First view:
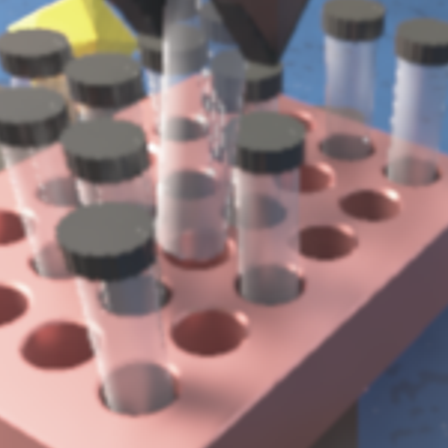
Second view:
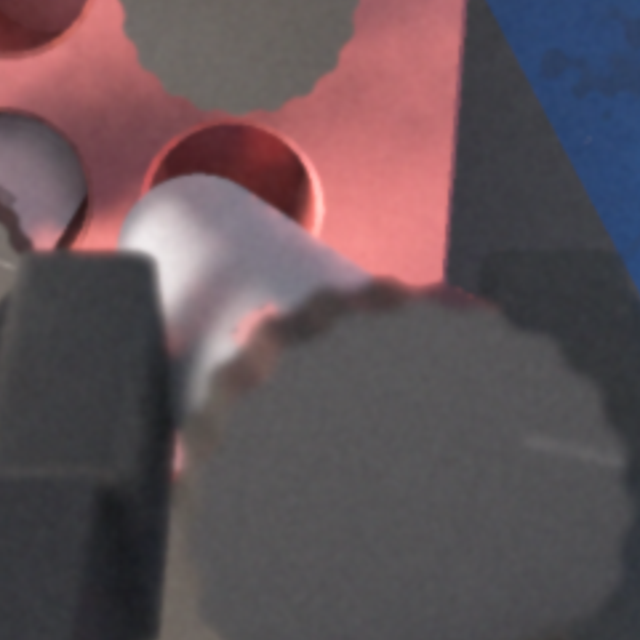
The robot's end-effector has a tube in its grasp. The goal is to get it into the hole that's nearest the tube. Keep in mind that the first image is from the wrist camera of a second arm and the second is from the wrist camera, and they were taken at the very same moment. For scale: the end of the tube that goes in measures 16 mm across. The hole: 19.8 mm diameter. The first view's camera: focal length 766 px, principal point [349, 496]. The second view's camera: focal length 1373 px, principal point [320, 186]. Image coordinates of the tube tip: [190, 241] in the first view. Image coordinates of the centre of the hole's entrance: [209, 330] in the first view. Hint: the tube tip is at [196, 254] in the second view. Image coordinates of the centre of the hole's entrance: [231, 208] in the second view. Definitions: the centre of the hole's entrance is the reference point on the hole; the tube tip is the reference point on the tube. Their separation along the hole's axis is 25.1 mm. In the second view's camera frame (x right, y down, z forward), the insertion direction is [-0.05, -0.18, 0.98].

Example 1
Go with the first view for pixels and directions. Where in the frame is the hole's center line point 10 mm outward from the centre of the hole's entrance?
[205, 299]

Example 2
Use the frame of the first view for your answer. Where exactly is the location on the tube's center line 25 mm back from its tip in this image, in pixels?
[198, 142]

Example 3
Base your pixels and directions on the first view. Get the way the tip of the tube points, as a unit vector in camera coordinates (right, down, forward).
[-0.23, 0.60, 0.77]

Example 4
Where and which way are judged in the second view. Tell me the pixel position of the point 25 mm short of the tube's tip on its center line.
[234, 301]

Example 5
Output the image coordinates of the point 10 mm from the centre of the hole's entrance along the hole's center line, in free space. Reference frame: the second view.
[230, 226]

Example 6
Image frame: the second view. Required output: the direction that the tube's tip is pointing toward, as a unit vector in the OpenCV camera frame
[-0.21, -0.10, 0.97]

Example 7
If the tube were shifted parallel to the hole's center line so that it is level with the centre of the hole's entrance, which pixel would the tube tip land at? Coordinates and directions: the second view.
[205, 204]

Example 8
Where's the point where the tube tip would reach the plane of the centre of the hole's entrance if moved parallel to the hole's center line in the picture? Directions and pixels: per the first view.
[200, 325]

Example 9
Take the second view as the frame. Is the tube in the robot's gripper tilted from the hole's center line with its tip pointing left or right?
left

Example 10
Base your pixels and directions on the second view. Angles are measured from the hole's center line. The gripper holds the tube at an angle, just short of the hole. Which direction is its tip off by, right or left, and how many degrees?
Left, 9 degrees

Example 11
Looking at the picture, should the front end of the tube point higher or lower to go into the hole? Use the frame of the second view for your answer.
higher

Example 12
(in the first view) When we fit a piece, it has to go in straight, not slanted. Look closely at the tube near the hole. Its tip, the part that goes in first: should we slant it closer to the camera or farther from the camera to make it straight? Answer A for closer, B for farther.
A

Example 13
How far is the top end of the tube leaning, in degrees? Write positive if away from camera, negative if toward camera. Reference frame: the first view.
-3°

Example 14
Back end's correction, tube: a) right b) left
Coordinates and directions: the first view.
b

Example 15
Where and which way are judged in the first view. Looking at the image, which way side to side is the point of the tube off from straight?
Left
